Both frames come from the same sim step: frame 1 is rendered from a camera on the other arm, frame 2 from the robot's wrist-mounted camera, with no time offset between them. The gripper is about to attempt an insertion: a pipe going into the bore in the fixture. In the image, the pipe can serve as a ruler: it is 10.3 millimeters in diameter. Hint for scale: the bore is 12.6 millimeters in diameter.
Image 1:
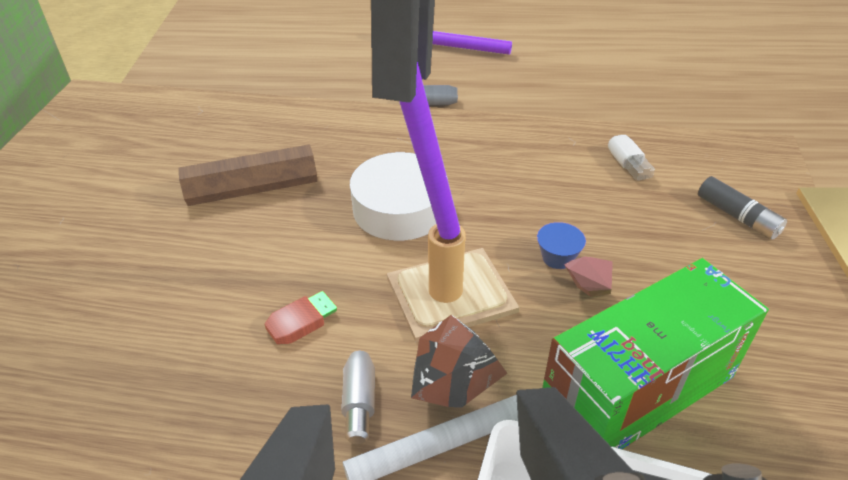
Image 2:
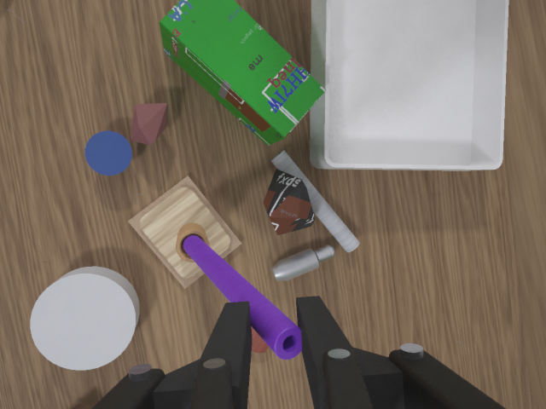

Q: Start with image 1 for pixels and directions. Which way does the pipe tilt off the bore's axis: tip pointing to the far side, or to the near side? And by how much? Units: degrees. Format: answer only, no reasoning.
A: 11 degrees to the far side
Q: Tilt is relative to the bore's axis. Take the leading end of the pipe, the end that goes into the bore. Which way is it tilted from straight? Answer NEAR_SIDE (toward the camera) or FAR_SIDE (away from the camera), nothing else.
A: FAR_SIDE
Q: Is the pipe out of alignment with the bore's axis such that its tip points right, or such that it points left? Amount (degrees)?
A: 10 degrees right
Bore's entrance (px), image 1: (446, 233)
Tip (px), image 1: (449, 230)
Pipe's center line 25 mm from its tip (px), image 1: (440, 198)
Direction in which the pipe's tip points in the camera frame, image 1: [0.19, 0.57, 0.80]
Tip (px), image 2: (192, 244)
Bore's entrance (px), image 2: (192, 246)
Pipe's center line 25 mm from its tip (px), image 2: (205, 258)
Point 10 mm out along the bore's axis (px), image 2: (193, 249)
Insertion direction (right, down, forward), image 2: [-0.21, -0.05, 0.98]
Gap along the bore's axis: 2.5 mm
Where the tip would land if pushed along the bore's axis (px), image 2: (192, 243)
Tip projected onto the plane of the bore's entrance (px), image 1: (449, 234)
